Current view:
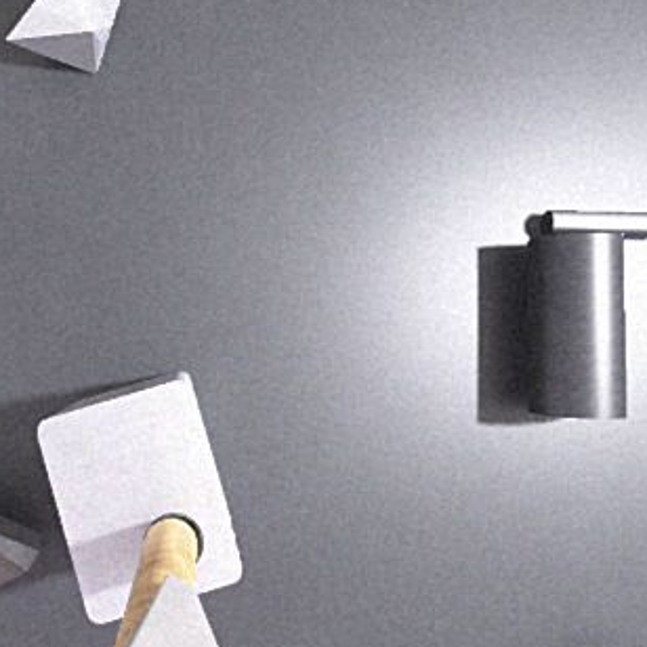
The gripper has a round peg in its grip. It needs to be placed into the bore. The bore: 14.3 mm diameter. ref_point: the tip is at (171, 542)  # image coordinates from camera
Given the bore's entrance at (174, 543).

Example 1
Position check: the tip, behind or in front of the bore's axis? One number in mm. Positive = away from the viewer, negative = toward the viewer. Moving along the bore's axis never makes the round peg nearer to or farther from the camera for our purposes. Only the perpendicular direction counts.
0
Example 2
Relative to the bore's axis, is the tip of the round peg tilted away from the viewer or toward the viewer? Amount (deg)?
Toward, 3°
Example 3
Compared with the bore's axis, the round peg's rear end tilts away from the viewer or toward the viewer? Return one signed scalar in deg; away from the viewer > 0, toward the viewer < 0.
3
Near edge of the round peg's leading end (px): (172, 523)
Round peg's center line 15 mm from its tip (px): (167, 564)
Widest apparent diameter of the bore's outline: 54 px
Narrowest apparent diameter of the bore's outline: 53 px
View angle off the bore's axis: 17°
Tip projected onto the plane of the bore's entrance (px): (171, 541)
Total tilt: 3°
